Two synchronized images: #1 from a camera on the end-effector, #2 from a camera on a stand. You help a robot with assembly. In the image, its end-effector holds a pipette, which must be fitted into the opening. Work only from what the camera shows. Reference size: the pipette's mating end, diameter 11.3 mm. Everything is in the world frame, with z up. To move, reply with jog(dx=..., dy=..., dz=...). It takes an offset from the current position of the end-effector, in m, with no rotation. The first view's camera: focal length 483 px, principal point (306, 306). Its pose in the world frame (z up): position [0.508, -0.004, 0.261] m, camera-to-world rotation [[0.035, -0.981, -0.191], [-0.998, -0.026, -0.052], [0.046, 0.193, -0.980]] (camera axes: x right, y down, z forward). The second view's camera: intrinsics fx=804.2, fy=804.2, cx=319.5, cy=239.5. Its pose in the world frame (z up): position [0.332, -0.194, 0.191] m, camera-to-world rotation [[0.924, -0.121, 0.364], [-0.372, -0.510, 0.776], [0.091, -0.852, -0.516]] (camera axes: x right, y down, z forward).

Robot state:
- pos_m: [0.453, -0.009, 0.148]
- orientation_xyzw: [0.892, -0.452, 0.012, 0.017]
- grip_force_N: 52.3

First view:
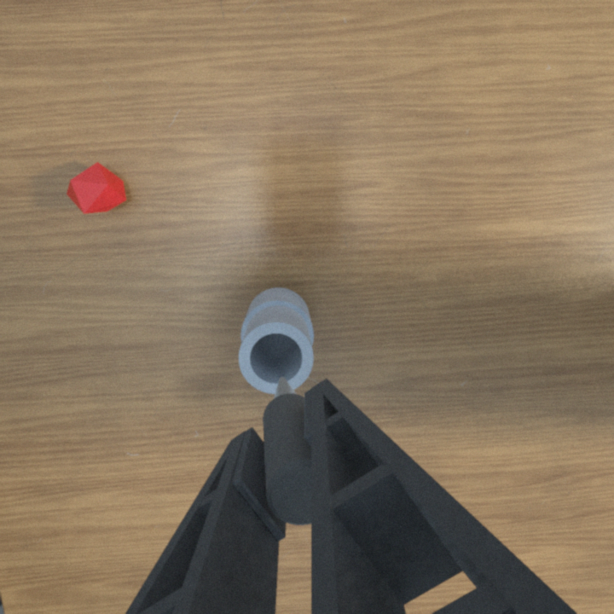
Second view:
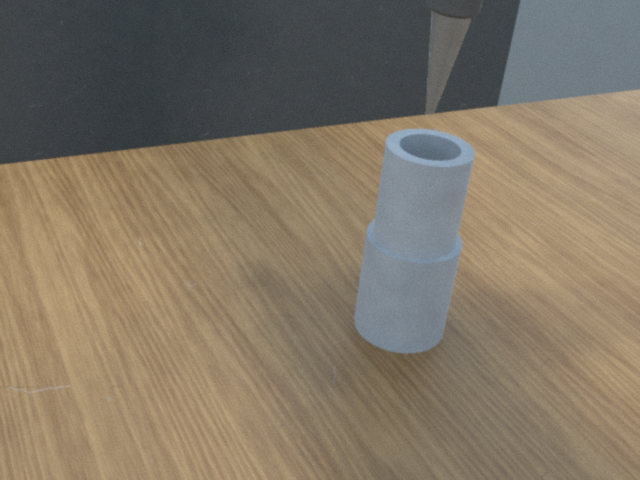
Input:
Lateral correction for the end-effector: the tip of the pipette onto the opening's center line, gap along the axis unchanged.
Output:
jog(dx=0.004, dy=0.002, dz=0.000)
